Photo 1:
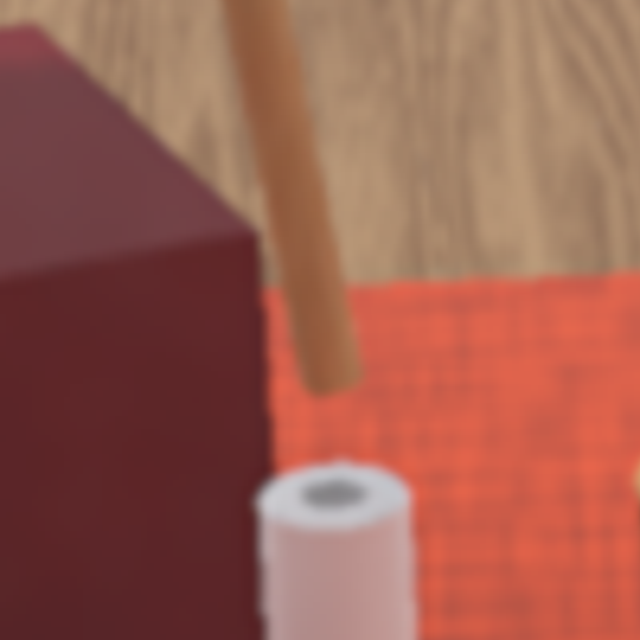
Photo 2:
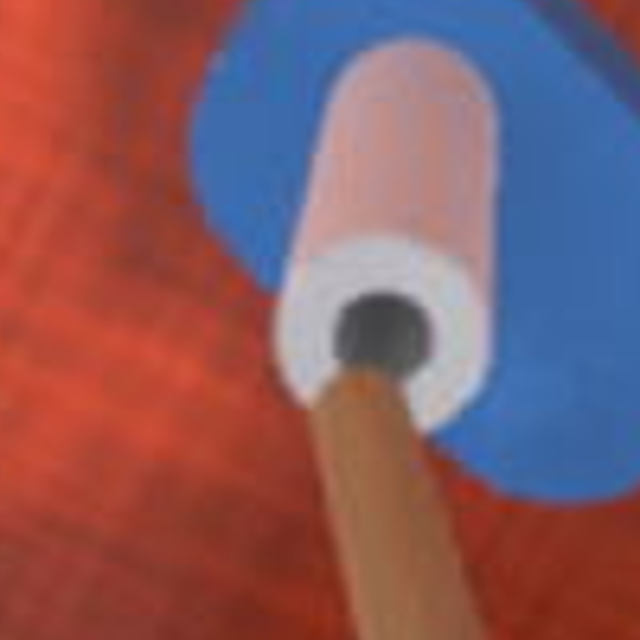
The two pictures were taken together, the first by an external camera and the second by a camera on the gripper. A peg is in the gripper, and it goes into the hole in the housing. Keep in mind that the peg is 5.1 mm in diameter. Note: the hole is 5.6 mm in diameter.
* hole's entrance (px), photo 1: (334, 493)
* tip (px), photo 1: (332, 380)
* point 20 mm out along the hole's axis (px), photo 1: (320, 255)
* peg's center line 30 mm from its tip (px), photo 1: (260, 32)
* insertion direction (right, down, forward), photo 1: [0.05, 0.96, 0.27]
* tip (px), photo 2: (360, 413)
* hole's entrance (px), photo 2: (382, 340)
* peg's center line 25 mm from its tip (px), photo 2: (415, 618)
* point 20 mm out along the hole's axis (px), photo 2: (364, 477)
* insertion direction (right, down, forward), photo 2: [0.00, -0.26, 0.97]
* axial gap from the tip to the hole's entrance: 9.1 mm
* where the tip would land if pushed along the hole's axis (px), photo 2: (368, 355)
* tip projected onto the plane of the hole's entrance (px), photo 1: (338, 487)

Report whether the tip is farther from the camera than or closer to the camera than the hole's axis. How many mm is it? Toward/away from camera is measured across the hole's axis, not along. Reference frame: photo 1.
farther, 1.1 mm

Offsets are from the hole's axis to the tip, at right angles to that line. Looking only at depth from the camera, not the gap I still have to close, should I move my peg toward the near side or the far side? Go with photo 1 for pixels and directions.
Toward the near side.

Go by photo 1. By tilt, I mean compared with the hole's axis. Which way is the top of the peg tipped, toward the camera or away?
toward

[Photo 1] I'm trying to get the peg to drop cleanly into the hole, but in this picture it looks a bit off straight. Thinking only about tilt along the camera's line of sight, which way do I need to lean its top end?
Away from the camera

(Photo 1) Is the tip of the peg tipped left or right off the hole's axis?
right

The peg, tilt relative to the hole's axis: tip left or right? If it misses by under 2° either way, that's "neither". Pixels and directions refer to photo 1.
right
